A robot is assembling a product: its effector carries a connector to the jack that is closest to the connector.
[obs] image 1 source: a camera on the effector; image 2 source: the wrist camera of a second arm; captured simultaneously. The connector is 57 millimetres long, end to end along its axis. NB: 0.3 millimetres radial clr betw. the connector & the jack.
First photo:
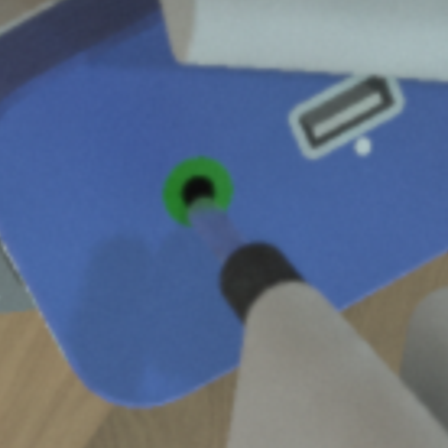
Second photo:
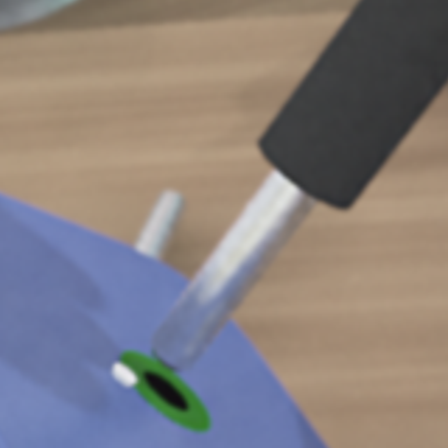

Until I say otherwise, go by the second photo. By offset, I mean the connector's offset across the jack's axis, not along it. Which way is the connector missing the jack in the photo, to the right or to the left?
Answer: It's missing it to the left.
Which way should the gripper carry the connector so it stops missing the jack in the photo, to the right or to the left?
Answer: It should carry it to the right.
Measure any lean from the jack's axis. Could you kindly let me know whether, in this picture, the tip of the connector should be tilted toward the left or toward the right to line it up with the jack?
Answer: The tip should be tilted toward the left.
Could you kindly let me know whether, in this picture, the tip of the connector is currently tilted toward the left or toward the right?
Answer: The tip is tilted toward the right.
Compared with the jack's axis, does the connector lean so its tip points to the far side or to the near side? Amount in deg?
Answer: Far side, 4°
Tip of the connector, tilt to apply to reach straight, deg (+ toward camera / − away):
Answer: 4°
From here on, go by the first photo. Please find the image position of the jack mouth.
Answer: [198, 192]
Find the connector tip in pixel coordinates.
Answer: [202, 211]
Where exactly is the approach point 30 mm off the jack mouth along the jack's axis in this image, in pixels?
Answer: [280, 281]
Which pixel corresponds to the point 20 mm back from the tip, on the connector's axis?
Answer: [260, 284]
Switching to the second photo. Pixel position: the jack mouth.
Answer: [165, 391]
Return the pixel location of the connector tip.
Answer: [166, 359]
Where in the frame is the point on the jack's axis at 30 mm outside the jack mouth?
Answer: [427, 90]
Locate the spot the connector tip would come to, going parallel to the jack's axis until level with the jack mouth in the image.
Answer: [148, 380]
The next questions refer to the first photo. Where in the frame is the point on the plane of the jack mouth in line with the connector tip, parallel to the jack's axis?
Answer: [197, 205]
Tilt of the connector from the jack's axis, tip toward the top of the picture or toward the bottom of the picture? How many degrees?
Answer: Up, 5°
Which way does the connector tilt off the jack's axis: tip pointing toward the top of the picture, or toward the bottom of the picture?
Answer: Up
